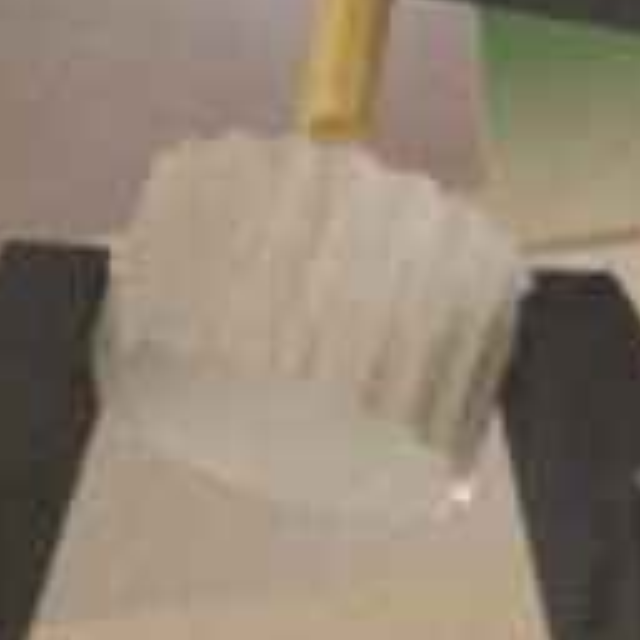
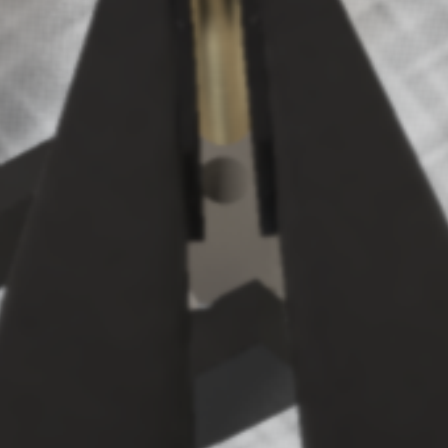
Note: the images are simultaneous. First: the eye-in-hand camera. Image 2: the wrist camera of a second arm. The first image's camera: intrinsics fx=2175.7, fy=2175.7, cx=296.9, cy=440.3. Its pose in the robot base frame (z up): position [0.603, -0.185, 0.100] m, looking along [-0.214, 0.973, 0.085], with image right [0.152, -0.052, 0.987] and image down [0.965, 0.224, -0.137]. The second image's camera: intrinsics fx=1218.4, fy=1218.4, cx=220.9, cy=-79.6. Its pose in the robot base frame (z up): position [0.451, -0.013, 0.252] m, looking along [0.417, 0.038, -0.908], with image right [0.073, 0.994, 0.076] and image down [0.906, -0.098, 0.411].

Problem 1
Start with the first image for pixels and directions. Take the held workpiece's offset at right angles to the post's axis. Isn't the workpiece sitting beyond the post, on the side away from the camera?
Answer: No
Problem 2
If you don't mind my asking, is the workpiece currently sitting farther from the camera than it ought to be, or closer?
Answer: closer
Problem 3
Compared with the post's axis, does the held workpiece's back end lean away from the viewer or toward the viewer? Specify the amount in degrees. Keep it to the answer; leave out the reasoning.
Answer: 5° toward
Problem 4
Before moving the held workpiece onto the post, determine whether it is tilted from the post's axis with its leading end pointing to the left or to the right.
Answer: Right
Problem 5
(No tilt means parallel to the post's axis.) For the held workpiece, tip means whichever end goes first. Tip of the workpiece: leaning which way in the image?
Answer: Right
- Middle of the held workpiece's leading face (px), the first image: (341, 235)
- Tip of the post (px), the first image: (334, 143)
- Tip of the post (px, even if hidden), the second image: (225, 128)
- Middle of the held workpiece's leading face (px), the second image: (223, 180)
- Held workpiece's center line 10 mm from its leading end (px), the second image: (220, 214)
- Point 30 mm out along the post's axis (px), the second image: (234, 260)
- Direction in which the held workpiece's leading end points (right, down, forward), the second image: [0.05, -0.63, -0.78]
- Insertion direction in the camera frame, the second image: [-0.05, -0.74, -0.67]
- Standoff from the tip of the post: 8.3 mm
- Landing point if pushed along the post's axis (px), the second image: (220, 140)
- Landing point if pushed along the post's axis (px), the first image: (355, 144)
